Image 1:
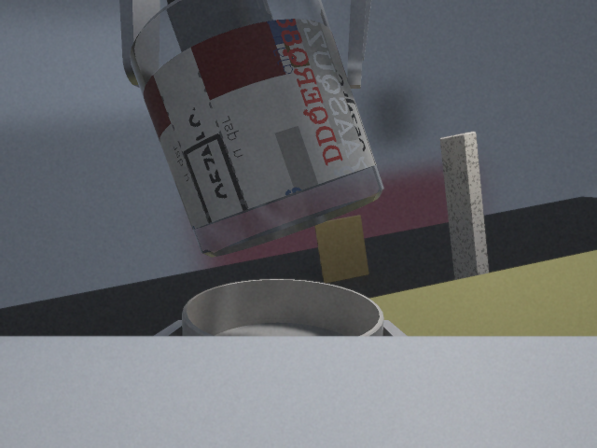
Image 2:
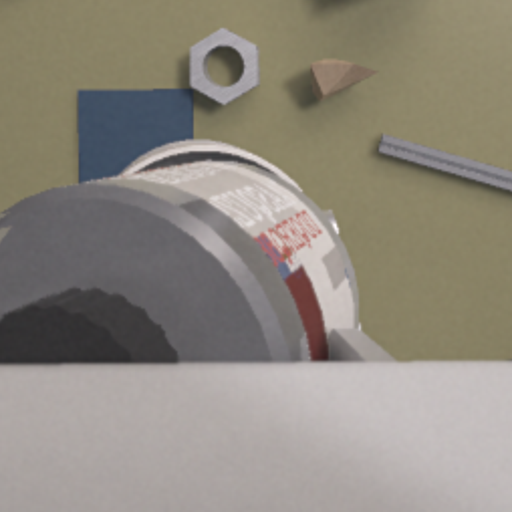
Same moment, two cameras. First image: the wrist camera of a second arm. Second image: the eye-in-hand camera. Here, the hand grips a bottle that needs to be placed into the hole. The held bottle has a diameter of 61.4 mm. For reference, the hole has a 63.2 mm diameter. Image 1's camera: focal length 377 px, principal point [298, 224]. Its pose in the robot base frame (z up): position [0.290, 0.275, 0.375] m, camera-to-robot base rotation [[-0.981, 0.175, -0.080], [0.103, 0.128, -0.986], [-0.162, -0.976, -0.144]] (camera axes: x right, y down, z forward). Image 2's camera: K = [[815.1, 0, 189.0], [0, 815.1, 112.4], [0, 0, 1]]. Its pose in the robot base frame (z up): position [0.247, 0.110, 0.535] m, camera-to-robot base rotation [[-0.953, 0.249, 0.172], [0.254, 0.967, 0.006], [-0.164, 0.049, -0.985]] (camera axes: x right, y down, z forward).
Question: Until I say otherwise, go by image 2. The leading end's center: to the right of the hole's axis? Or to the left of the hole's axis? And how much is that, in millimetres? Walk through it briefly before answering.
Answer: Leading end at [221, 297], hole at [204, 273]
Gap along the axis ≈ 27.5 mm
Pushed straight in, it lands at [214, 273]
Its miss has a component of 10.0 px to the right
Scale that way ≈ 3.9 px/mm
Offset = 10.0 / 3.9 = 2.6 mm
So: right, 2.6 mm
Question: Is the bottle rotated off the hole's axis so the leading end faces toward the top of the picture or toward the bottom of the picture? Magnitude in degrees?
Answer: 0°
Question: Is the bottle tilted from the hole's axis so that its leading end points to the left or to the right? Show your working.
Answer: Leading end at [221, 297]
50 mm back along its center line: [128, 363]
If it were straight, that would be at [242, 367]
The difference has a component of 113.4 px to the left
At about 6.12 px/mm, that's 113.4 / 6.12 = 18.5 mm
Its rear end leans asin(18.5 / 50) = 22° that way, so its leading end points to the right
So: right
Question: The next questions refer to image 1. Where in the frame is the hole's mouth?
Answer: [284, 305]
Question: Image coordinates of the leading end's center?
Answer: [294, 225]
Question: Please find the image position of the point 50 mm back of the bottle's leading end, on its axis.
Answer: [242, 77]
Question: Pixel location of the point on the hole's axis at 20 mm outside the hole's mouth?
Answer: [286, 247]
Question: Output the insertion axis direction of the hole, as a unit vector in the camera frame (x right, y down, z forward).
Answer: [-0.04, 0.99, 0.13]
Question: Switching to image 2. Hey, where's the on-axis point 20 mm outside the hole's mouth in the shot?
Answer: [208, 290]
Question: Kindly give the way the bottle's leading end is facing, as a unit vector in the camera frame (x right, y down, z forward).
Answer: [0.34, 0.00, 0.94]
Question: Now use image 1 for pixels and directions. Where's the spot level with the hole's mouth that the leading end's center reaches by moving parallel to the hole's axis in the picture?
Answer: [291, 306]
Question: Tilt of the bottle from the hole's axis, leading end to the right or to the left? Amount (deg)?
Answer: right, 21°
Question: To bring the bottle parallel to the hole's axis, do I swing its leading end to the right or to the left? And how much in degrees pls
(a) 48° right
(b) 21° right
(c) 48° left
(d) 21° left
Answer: d
